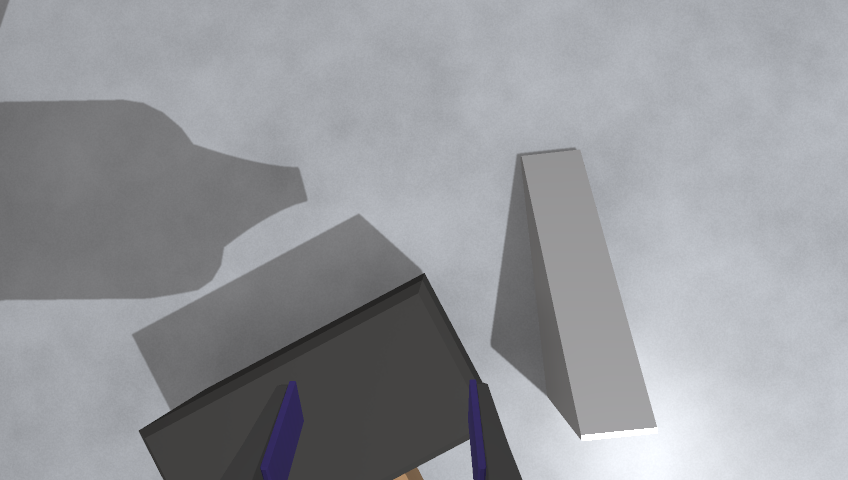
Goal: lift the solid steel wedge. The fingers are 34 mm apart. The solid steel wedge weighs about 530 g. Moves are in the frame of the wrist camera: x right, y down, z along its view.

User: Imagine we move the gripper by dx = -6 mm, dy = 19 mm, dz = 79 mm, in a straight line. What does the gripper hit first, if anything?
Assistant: The mallet
